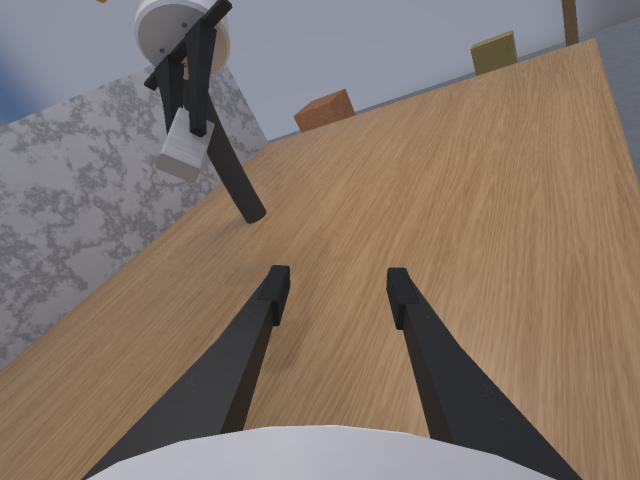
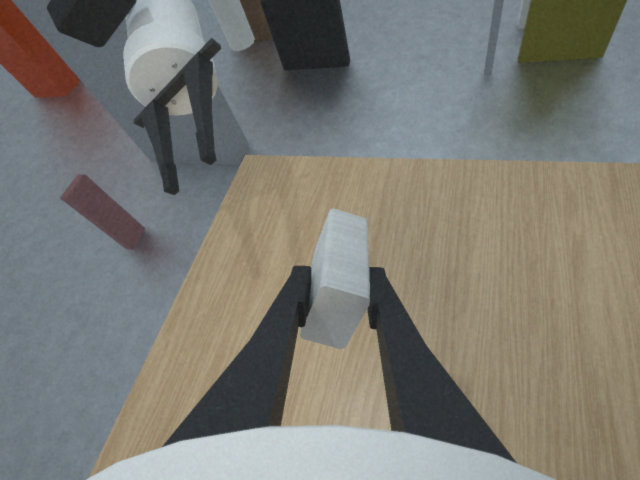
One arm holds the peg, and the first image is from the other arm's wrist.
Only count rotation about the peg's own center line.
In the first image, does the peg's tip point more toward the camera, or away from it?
Toward
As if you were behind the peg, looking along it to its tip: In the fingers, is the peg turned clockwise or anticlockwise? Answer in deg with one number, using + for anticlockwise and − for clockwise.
-18.0
